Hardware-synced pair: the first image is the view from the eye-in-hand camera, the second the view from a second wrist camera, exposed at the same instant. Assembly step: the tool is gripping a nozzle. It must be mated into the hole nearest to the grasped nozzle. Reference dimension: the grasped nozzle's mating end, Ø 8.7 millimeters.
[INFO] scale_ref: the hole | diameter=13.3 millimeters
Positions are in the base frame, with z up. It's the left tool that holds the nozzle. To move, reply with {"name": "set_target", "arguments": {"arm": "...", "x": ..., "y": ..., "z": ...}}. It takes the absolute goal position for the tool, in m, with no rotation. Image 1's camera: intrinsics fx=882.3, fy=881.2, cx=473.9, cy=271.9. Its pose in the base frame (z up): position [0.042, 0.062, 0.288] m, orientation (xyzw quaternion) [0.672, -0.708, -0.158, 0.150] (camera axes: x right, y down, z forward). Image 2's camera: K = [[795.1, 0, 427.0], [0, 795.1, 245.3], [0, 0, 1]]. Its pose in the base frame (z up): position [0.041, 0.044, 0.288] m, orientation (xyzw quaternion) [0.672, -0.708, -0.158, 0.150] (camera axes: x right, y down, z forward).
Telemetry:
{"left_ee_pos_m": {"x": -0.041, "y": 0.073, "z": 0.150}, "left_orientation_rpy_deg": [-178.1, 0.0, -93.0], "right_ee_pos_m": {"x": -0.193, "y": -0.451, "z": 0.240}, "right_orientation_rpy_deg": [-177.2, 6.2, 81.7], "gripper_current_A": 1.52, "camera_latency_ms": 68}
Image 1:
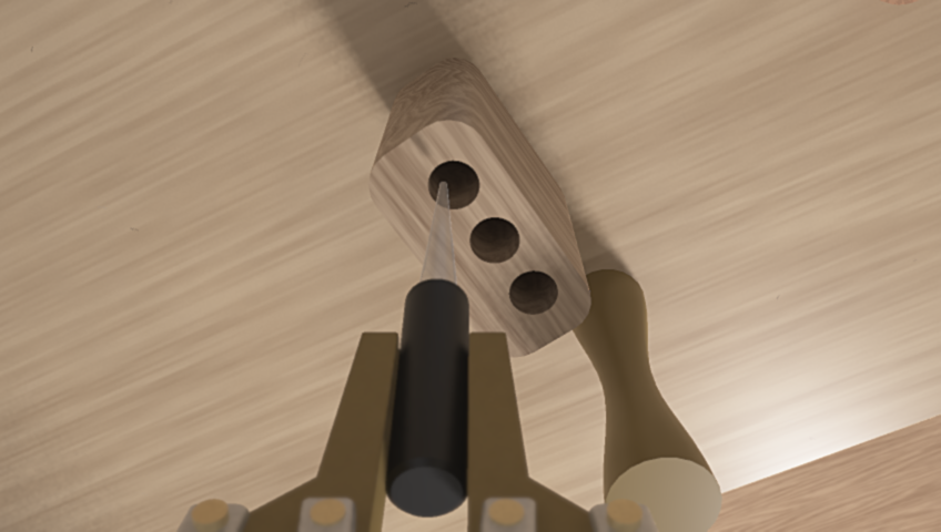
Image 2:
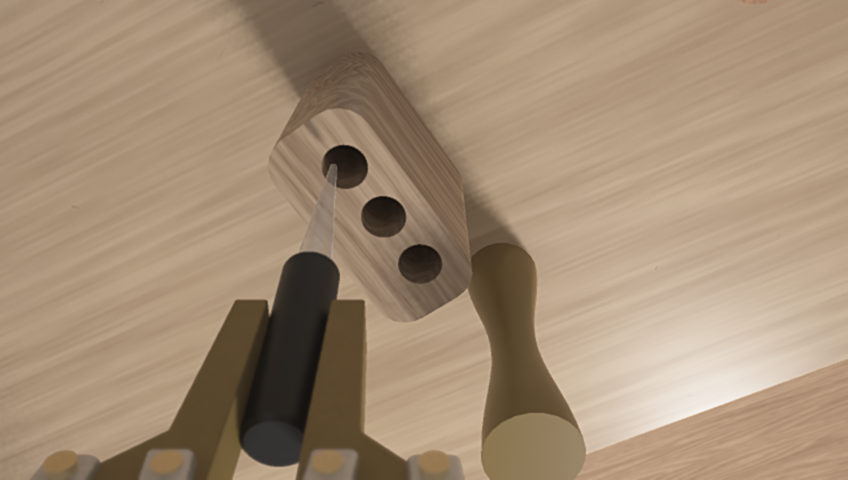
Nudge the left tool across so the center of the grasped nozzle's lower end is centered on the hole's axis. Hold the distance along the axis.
{"name": "set_target", "arguments": {"arm": "left", "x": -0.043, "y": 0.071, "z": 0.150}}
